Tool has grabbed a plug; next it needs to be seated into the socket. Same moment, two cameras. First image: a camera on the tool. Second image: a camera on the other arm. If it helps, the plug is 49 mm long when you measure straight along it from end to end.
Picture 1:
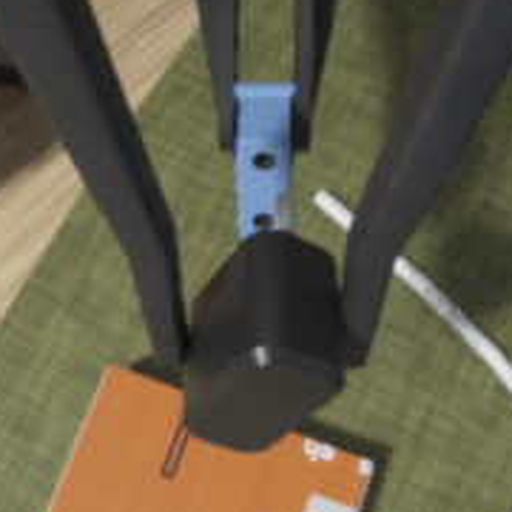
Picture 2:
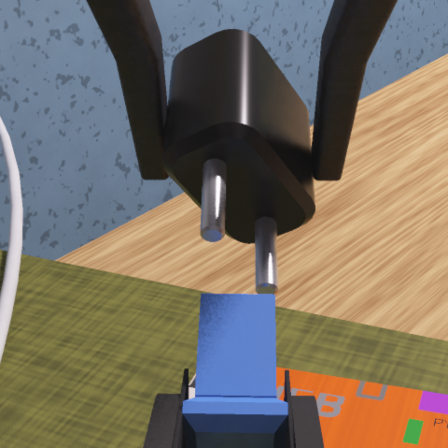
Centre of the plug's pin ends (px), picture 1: (261, 224)
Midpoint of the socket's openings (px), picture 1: (263, 192)
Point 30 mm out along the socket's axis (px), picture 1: (261, 284)
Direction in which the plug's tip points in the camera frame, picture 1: [0.01, -0.81, 0.59]
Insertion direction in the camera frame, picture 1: [0.02, -0.81, 0.58]
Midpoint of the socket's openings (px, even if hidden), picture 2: (238, 345)
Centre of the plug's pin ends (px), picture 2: (240, 265)
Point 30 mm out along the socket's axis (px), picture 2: (240, 215)
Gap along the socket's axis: 14.9 mm
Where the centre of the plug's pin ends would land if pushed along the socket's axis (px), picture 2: (239, 334)
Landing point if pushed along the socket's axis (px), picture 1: (262, 181)

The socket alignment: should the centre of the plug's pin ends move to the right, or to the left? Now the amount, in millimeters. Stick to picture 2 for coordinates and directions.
Left, 0.2 mm

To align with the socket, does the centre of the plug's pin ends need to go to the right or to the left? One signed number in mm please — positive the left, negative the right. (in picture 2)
0.2

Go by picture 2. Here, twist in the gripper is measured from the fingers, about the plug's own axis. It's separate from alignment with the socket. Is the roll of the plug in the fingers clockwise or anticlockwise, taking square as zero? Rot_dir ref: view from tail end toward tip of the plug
Clockwise

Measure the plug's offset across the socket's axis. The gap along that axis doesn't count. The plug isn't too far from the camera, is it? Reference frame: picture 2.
No, it isn't.

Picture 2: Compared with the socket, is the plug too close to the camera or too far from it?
Too close

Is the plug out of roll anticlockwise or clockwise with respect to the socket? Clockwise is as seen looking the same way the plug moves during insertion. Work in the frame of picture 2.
Clockwise

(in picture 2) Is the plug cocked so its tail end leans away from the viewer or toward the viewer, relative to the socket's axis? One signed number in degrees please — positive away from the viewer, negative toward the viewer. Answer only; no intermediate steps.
0
